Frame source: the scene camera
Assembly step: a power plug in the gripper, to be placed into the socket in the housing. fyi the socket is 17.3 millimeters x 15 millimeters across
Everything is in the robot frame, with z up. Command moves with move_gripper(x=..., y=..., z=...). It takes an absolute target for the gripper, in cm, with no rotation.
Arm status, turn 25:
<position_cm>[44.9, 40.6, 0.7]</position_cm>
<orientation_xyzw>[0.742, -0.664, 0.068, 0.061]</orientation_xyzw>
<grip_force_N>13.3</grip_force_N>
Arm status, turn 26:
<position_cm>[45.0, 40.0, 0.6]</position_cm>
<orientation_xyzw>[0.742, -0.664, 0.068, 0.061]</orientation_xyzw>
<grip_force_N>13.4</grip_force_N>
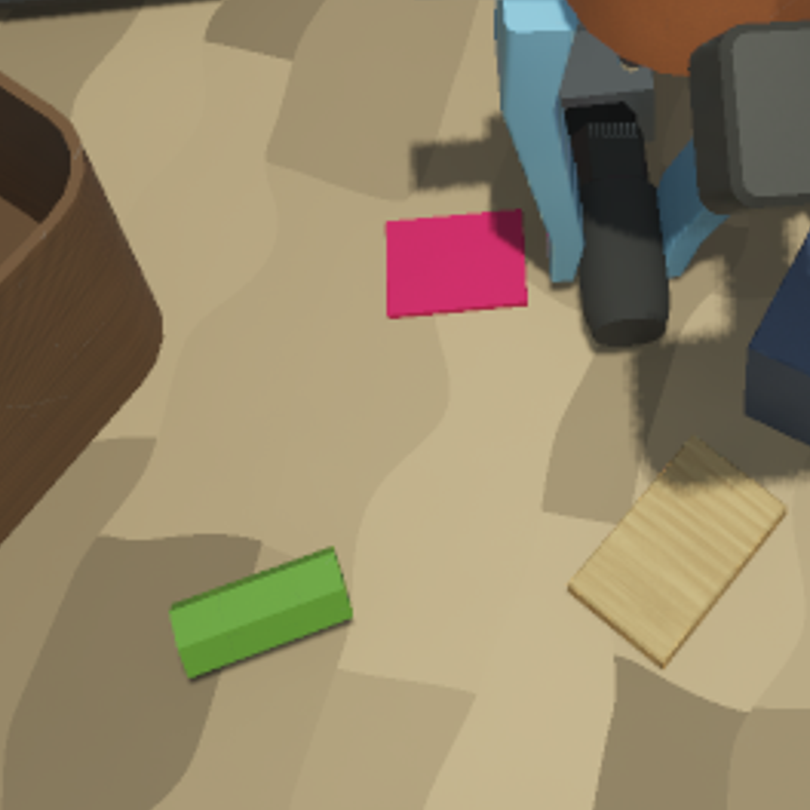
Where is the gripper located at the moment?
[45.0, 40.0, 0.6]
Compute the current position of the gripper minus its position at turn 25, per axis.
[0.1, -0.6, -0.1]
